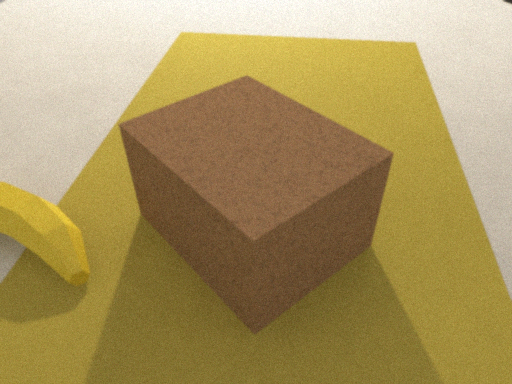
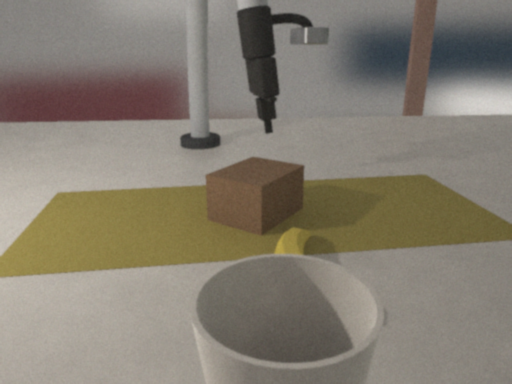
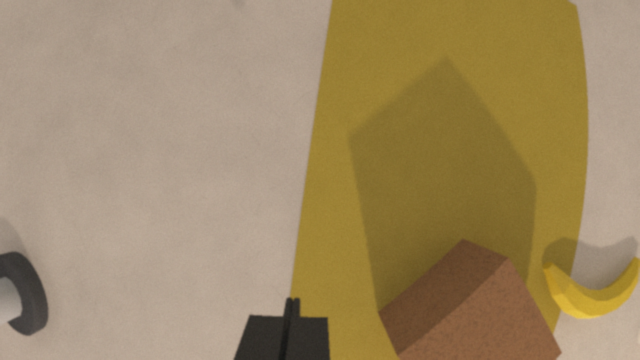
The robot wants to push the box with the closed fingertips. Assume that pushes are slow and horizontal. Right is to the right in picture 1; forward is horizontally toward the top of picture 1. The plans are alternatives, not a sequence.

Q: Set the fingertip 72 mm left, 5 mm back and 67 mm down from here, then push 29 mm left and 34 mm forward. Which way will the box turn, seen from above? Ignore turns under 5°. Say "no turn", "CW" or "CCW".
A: no turn

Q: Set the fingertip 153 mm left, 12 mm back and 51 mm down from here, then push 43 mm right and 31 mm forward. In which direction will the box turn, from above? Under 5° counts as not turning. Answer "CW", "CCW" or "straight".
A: CCW

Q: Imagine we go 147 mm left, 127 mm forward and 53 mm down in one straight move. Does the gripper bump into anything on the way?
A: Yes

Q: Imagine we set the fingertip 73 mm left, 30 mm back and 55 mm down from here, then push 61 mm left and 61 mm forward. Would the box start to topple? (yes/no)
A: no

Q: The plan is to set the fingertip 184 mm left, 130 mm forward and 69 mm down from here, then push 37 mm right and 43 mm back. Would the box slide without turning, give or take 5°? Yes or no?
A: Yes
